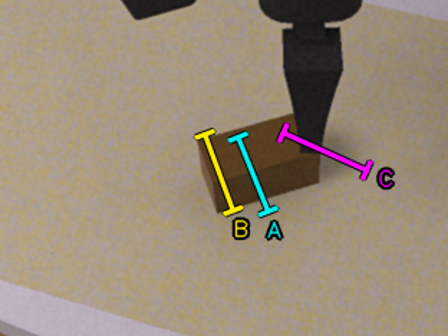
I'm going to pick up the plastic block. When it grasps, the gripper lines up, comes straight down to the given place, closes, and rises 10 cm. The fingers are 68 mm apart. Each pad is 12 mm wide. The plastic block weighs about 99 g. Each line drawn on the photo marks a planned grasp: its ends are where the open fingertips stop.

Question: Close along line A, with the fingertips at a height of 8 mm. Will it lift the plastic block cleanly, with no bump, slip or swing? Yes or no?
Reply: Yes
